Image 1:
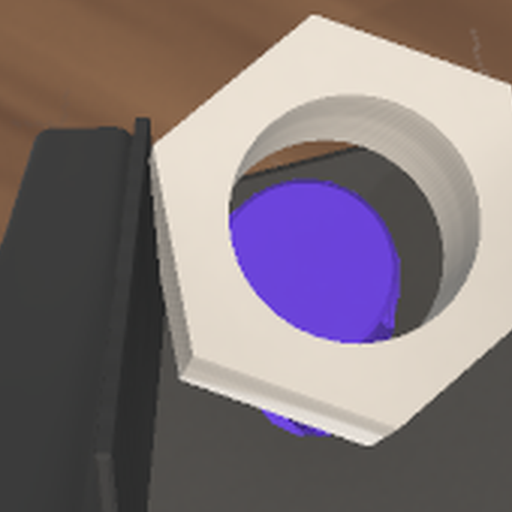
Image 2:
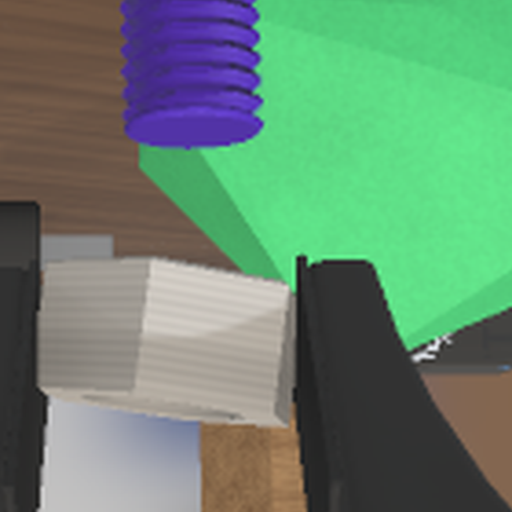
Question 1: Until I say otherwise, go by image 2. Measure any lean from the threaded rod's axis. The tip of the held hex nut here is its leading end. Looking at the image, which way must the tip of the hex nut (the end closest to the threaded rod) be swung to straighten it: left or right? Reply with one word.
left

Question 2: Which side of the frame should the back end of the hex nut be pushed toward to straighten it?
Right

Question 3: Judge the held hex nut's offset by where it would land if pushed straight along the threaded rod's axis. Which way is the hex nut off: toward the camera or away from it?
Toward the camera, 1 mm.

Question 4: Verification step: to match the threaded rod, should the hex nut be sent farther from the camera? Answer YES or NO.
YES

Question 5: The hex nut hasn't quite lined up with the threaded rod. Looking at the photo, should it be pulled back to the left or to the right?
It should be pulled back to the right.
